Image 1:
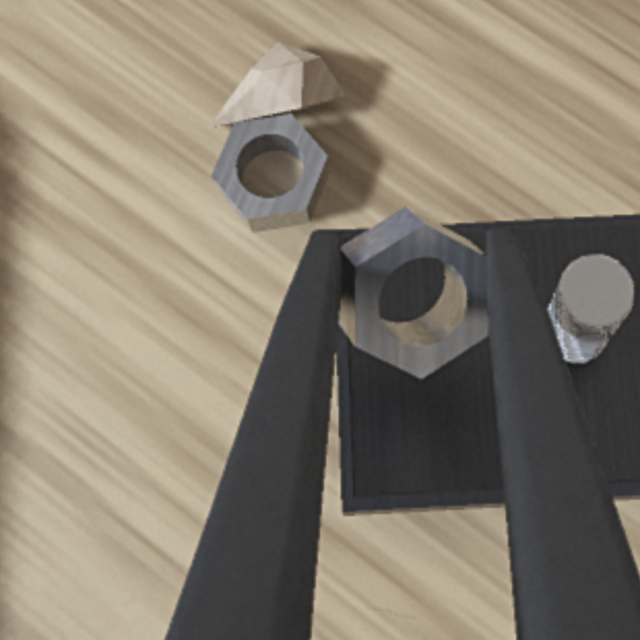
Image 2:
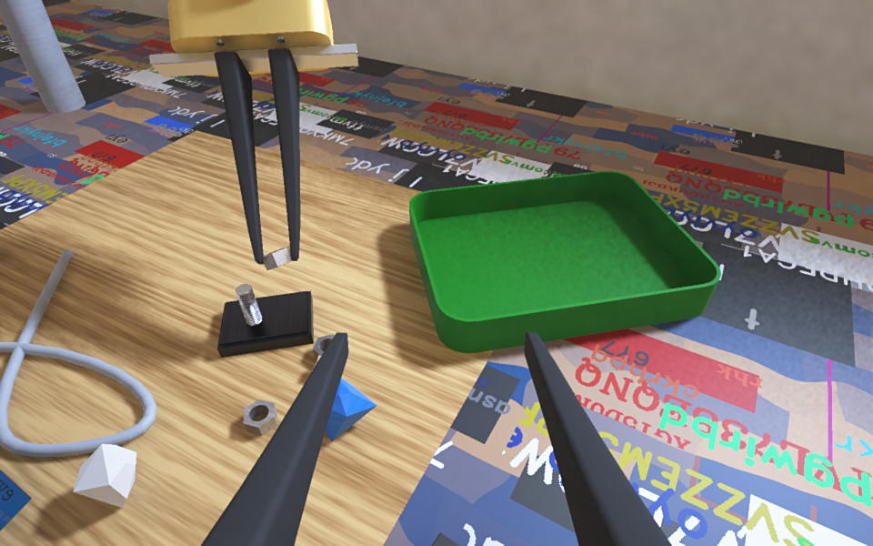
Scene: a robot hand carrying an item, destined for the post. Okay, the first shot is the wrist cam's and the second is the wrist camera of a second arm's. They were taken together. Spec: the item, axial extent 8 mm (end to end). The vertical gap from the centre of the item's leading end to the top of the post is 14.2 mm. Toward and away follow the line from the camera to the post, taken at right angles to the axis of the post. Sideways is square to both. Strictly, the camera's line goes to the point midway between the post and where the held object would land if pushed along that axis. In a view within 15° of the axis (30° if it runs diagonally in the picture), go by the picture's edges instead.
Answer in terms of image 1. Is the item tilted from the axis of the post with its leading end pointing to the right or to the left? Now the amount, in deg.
Left, 15.9°

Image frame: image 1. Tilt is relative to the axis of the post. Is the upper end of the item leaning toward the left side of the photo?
No

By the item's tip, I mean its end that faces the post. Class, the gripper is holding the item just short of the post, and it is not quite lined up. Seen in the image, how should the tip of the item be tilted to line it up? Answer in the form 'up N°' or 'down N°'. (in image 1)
down 29.0°

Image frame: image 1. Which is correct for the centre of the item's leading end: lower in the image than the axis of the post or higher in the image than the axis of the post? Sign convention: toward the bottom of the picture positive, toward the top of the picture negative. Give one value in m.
+0.002
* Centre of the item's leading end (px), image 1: (403, 280)
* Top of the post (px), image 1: (597, 289)
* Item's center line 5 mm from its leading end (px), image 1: (414, 292)
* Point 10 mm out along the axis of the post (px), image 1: (607, 272)
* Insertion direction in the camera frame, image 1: [0.00, 0.37, 0.93]
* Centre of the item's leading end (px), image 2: (281, 264)
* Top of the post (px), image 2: (243, 288)
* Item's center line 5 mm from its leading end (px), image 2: (277, 256)
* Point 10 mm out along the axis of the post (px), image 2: (239, 276)
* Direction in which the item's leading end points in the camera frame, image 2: [0.35, 0.92, 0.20]
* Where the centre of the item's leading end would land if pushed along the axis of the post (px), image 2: (286, 282)
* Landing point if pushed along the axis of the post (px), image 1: (404, 304)
